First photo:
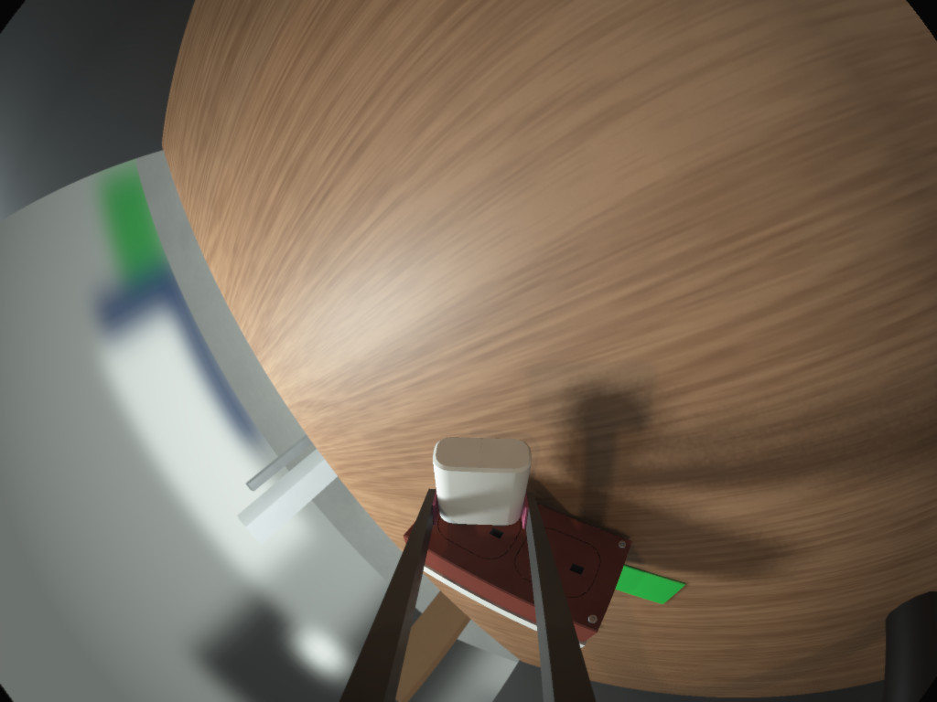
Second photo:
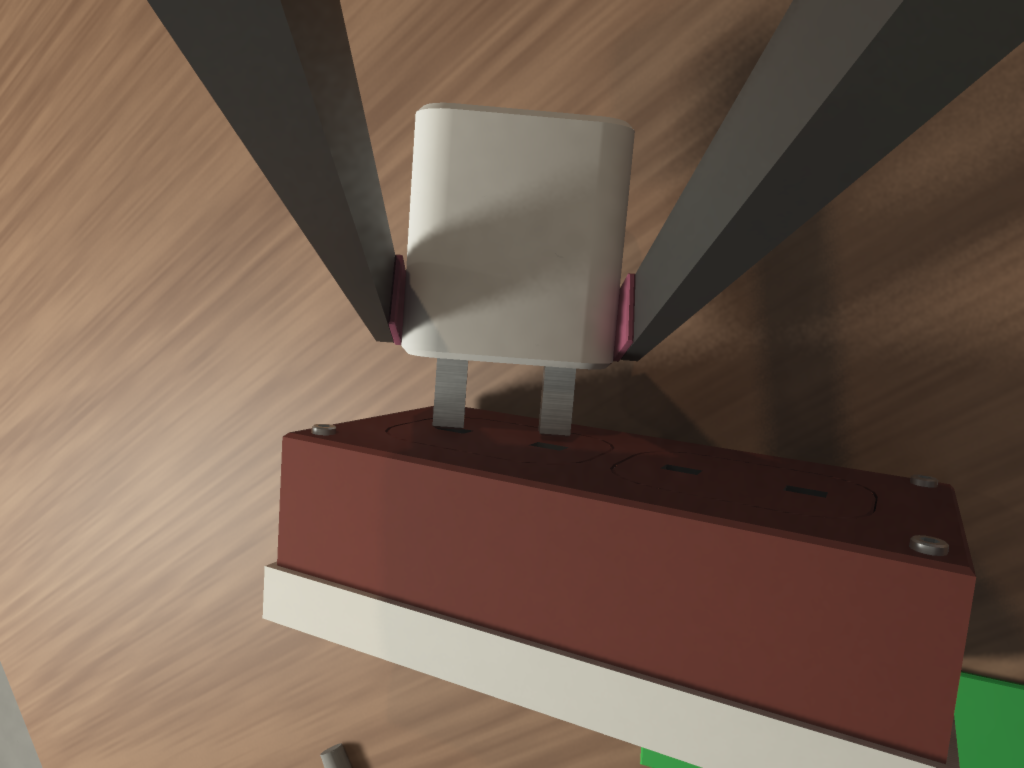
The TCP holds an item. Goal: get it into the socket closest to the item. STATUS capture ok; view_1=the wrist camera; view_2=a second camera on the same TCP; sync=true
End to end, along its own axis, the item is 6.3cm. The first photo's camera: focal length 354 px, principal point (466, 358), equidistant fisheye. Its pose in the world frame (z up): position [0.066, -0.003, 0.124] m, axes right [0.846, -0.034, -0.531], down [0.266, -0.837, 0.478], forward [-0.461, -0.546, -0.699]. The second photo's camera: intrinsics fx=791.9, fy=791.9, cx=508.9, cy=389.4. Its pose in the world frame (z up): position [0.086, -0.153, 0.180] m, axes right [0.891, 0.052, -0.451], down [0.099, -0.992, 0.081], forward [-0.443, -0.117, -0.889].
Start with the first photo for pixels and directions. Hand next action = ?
Twist the item 29° clockwise, as seen from its back end. Then slide it straight in.

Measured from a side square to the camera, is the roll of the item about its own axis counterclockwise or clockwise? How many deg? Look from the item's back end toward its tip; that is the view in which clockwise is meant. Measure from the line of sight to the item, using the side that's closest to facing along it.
0°
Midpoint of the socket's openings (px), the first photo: (479, 524)
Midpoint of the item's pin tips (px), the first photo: (479, 523)
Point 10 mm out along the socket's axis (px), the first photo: (479, 515)
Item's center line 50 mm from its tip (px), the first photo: (481, 470)
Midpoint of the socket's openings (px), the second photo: (500, 437)
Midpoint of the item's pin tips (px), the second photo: (501, 431)
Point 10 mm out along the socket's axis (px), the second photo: (504, 390)
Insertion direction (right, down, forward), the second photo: [-0.08, 0.99, 0.13]
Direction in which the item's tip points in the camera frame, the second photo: [-0.08, 0.99, 0.13]
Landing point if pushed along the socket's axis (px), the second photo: (500, 437)
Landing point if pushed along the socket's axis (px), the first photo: (479, 524)

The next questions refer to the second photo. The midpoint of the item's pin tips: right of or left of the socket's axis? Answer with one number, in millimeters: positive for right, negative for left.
+0.1

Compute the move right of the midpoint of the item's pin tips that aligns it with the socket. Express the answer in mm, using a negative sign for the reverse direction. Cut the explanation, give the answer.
-0.1
